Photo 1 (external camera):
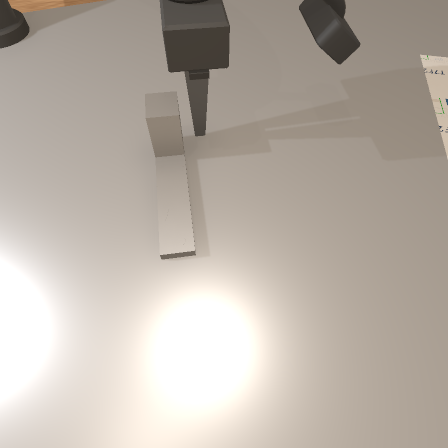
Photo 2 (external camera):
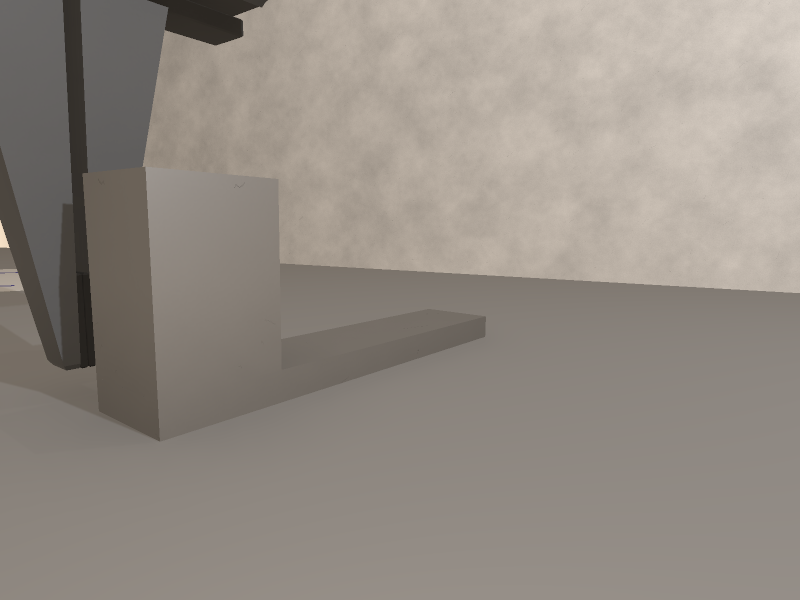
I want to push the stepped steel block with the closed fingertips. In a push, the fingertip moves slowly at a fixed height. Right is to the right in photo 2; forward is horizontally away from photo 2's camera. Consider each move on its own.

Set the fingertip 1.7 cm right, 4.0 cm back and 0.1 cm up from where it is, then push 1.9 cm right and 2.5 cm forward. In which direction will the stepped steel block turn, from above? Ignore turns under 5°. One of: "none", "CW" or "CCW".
none

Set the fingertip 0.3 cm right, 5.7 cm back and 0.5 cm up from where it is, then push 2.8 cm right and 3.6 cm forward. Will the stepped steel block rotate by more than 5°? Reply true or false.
false

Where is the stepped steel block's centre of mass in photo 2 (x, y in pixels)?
(267, 315)

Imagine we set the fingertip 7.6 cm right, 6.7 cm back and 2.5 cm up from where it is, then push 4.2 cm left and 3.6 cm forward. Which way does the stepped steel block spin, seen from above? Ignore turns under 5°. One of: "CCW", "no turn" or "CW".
CW

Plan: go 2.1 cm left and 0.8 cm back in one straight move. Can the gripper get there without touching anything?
Yes.

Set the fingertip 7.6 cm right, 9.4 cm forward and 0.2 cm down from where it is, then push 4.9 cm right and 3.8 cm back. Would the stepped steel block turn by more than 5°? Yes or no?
Yes
